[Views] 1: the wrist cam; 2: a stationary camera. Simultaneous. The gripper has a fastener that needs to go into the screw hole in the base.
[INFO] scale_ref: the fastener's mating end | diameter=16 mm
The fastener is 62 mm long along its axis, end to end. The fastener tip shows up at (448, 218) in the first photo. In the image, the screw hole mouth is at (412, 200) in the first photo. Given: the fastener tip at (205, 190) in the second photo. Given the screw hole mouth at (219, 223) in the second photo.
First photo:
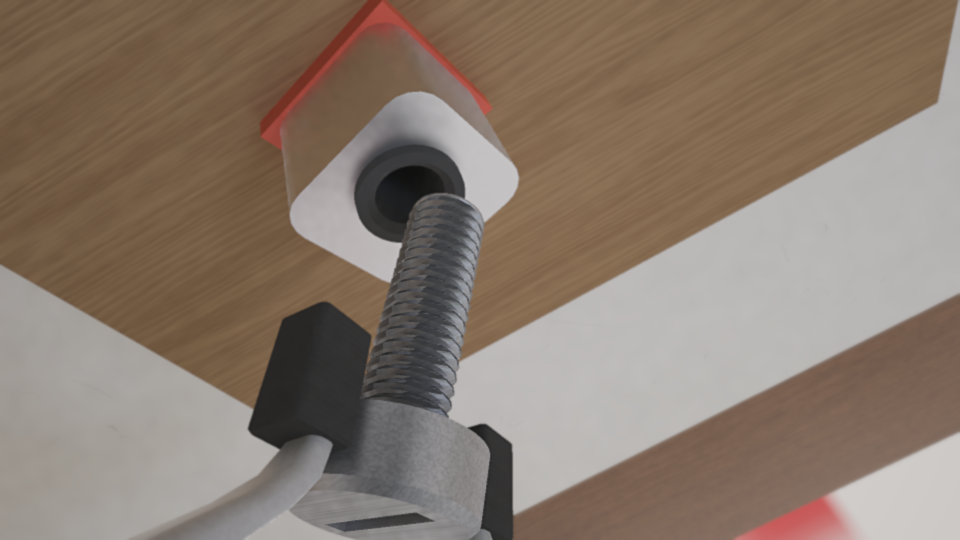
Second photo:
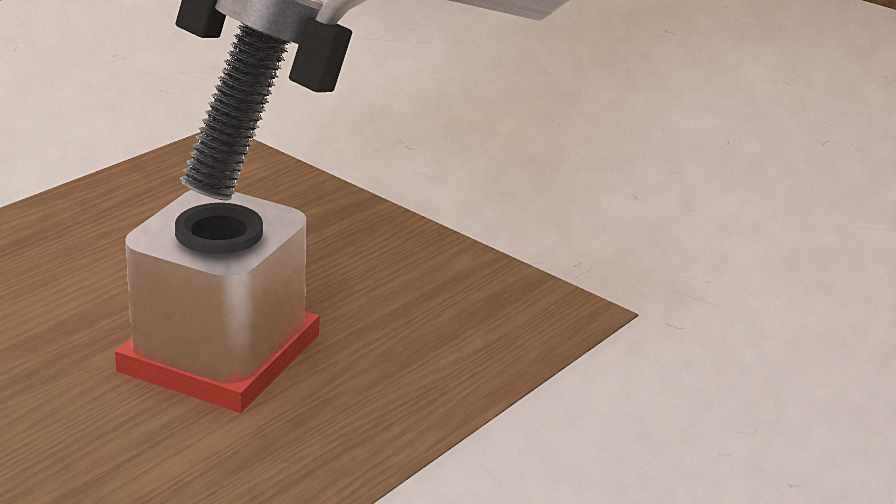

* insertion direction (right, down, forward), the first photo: [-0.29, -0.67, 0.68]
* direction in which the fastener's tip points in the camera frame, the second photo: [-0.38, 0.91, 0.19]
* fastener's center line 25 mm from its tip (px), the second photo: (236, 109)
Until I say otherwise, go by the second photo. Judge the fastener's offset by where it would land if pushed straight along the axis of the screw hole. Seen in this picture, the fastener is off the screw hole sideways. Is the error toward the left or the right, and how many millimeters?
Toward the left, 3.6 mm
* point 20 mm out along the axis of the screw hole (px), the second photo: (217, 162)
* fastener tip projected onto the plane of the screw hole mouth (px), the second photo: (206, 232)
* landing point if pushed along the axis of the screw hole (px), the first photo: (432, 180)
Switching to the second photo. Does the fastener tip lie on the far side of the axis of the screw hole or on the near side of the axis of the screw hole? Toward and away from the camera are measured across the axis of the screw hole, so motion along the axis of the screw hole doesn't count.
near side
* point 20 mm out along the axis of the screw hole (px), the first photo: (432, 257)
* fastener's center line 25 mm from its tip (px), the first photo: (425, 315)
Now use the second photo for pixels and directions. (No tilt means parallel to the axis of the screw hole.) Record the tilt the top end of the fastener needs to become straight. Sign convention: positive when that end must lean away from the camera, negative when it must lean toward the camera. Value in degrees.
-15°
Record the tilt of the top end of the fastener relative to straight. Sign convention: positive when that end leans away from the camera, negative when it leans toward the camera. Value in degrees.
15°
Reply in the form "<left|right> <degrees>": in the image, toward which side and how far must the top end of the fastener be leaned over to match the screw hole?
left 21
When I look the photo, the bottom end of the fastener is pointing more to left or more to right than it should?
left
